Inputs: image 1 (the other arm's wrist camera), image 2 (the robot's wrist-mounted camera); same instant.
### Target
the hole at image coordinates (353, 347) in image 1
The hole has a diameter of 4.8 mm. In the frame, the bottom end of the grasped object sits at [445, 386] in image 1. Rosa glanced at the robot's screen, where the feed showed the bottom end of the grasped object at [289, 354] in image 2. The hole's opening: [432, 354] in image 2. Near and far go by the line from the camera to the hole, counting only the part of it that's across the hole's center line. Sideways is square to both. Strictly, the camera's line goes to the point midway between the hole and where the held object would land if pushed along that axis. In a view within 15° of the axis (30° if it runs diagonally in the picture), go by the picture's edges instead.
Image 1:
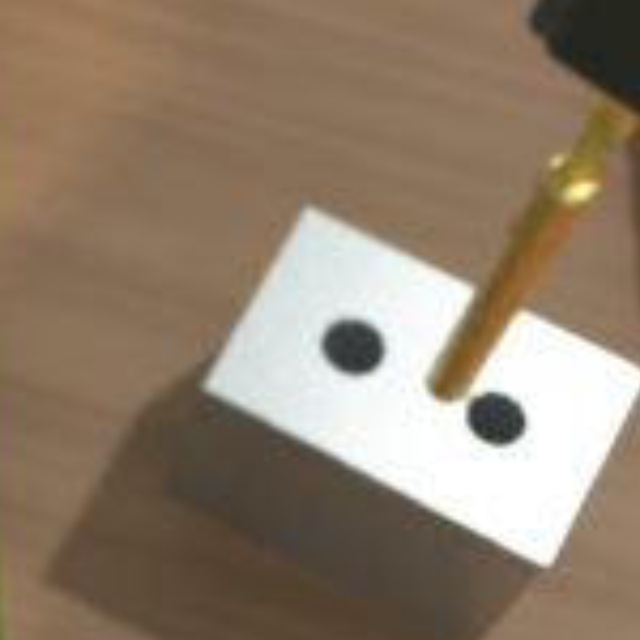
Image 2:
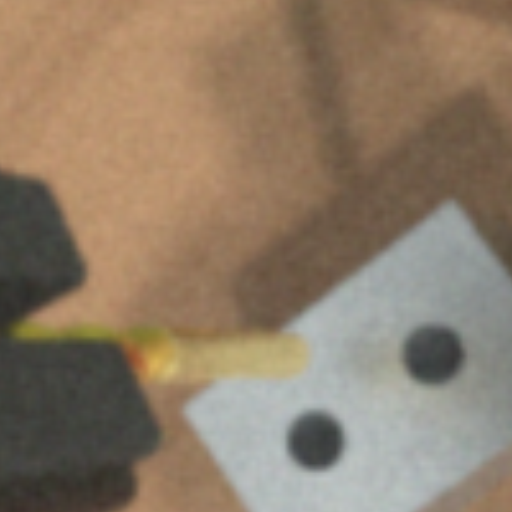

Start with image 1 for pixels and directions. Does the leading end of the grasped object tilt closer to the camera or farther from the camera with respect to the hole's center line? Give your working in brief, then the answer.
If it were straight, the grasped object would be seen about 31° from end-on
It's seen about 33° from end-on
Its back end leans 33 - 31 = 2° farther from the camera, so its leading end points closer to the camera
Answer: Closer
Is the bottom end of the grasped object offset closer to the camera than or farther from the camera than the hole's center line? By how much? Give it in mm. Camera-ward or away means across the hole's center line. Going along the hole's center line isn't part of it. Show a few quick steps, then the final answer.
Image 1: leading end at [445, 386], hole at [353, 347]
Image 2: leading end at [289, 354], hole at [432, 354]
Let g be the gap along the axis, d the offset away from image 1's camera, and s the offset to the right in image 1
s ≈ 6.8 mm
In image 1 it looks 0.3 mm out along the axis: 0.51 g + 0.86 d - 0.03 s = 0.3
In image 2 it looks 10.0 mm out along the axis: 0.26 g - 0.63 d + 0.73 s = 10.0
Solving: g = 8.5 mm, d = -4.5 mm
Answer: Closer, 4.5 mm
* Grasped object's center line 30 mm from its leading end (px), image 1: [598, 132]
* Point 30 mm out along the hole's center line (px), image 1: [475, 117]
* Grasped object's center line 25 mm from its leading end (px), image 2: [157, 354]
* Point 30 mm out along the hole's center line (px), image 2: [296, 340]
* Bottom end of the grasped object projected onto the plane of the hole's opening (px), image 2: [327, 357]
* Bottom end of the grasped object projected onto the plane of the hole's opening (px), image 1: [412, 440]
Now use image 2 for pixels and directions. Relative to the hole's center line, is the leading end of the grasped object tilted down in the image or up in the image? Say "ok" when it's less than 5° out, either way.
ok
